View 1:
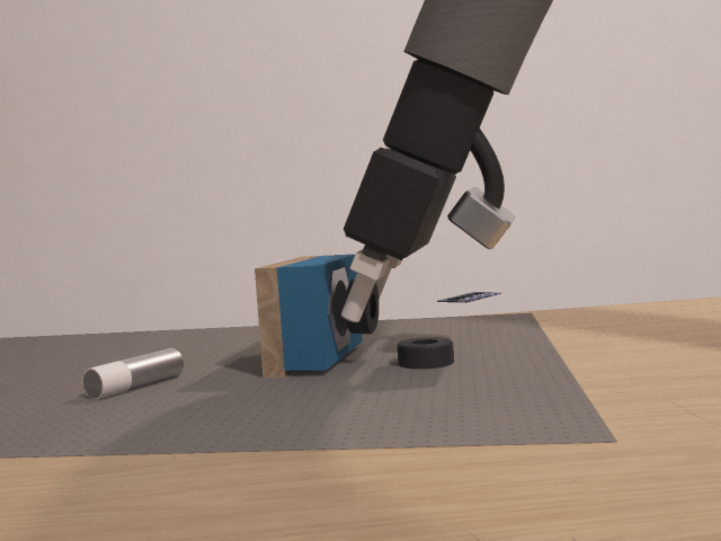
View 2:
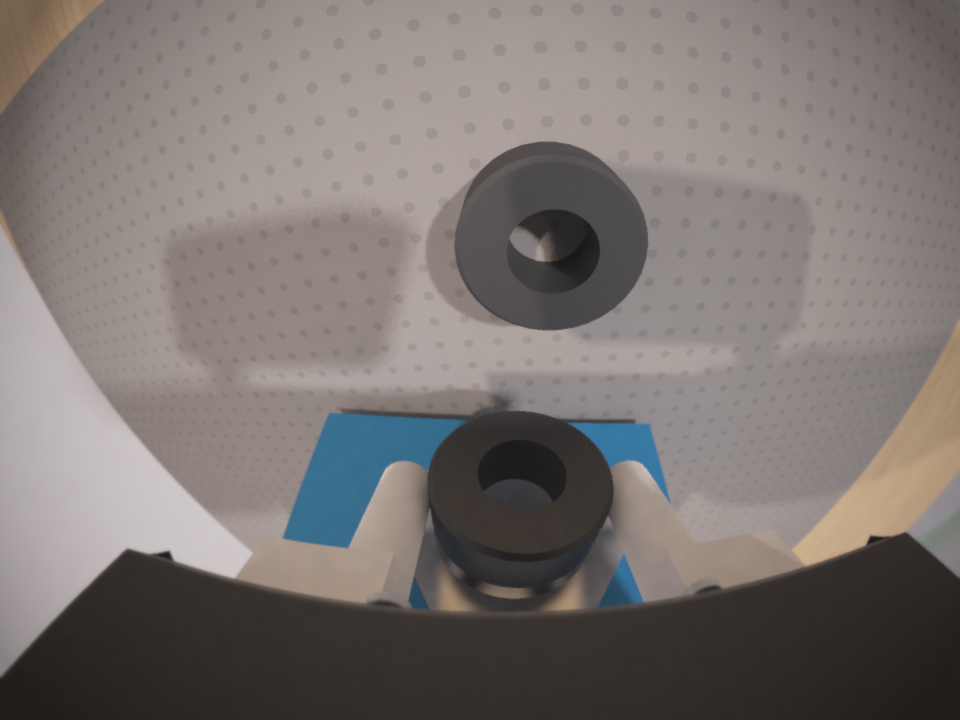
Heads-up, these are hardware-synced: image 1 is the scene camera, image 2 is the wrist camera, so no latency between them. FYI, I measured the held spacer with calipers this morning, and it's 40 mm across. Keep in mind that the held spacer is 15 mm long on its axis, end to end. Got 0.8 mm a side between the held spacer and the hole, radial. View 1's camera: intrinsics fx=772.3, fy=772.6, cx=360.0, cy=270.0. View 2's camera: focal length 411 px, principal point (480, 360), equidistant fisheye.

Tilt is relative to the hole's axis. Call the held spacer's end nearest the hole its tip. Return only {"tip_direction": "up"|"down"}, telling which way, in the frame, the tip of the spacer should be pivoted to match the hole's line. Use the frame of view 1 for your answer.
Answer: {"tip_direction": "down"}
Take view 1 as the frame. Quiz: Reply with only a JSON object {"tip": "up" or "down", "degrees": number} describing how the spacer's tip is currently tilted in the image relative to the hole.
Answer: {"tip": "up", "degrees": 3}
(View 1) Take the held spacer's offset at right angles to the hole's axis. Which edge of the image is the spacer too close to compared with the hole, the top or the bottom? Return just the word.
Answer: top
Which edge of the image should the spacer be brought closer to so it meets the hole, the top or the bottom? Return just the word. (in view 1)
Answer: bottom
